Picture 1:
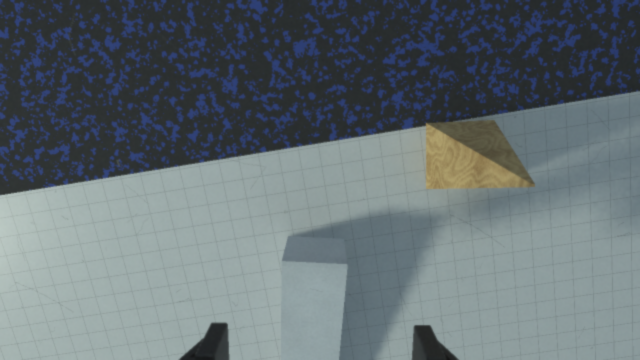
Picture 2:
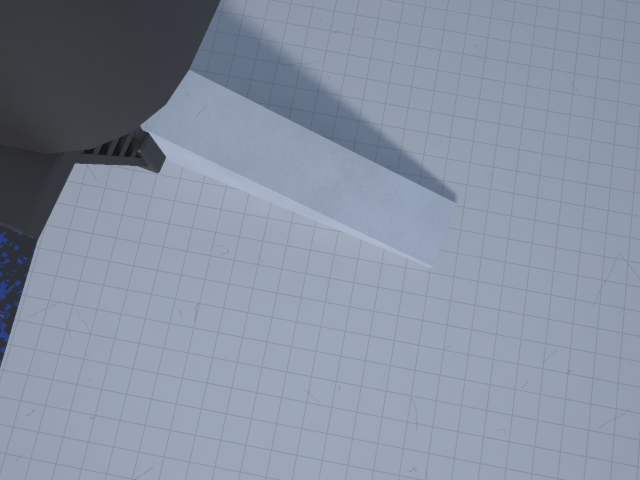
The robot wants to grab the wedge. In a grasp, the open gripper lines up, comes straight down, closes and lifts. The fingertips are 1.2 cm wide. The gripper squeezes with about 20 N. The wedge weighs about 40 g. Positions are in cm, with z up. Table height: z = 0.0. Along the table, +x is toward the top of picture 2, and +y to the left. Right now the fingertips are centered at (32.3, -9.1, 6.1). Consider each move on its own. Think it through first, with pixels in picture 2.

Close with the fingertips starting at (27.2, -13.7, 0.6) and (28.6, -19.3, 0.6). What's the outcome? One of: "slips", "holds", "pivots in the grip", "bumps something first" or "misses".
Open fingertips: (338, 266) and (493, 227)
Their height above the table: 0.6 cm
Way in: clear.
The fingers overlap it by 0.3 cm from their tips.
They meet a corner or a slope.
That's too steep for friction to hold.
Answer: slips

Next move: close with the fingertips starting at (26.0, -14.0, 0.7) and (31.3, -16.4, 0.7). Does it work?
Open fingertips: (348, 298) and (411, 155)
Their height above the table: 0.7 cm
Way in: clear.
The fingers overlap it by 0.3 cm from their tips.
Width at the pads: 2.5 cm
Once gripped, the pads press on it about 10° from head-on.
Weight: about 40 g
Center of mass: (273, 159), 4.5 cm horizontally from the middle of where it's gripped
The pads can hold that.
Answer: Yes
